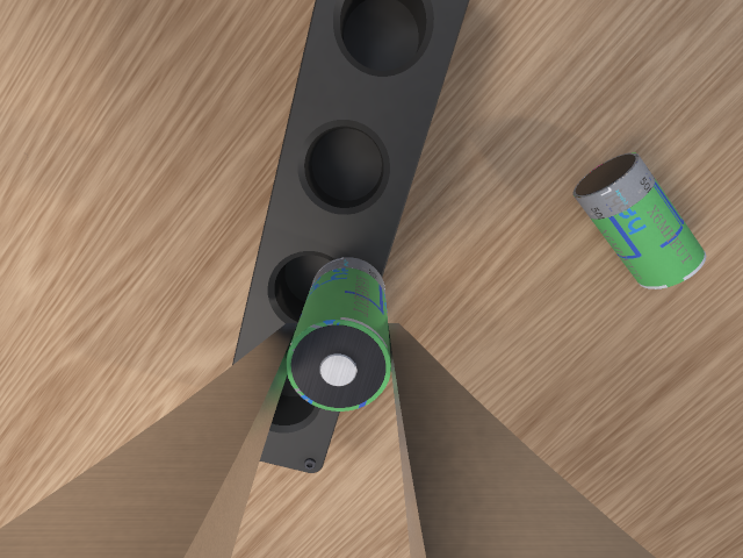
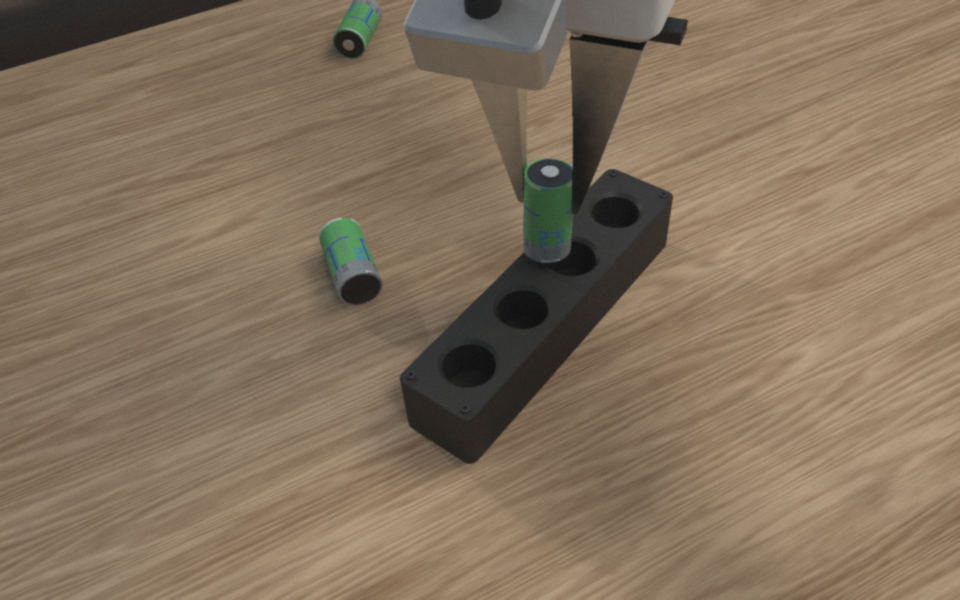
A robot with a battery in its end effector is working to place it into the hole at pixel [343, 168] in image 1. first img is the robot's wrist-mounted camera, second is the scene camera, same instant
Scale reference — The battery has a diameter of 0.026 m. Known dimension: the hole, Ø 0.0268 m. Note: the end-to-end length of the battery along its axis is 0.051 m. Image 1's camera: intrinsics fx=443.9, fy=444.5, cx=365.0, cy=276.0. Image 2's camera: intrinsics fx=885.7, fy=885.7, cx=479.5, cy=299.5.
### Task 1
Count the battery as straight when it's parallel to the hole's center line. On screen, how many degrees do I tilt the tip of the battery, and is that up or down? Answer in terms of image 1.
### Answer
3°, down
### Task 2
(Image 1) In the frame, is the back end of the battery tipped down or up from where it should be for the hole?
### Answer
down
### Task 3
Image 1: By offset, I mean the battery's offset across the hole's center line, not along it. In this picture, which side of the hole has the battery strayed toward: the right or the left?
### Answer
It has strayed toward the right.
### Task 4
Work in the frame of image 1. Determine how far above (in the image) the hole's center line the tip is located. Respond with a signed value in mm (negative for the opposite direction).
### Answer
-42.1
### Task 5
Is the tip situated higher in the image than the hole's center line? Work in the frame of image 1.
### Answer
No
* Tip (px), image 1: [348, 292]
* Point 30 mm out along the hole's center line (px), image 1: [338, 174]
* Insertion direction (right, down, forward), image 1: [0.00, -0.28, 0.96]
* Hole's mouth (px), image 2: [522, 306]
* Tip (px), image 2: [546, 247]
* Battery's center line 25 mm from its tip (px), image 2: [548, 211]
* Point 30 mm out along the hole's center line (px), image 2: [521, 266]
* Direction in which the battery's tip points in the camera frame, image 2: [0.02, 0.71, 0.71]
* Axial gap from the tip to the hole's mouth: 3.3 mm
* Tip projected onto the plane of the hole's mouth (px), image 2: [546, 251]
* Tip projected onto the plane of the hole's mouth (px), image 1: [348, 289]
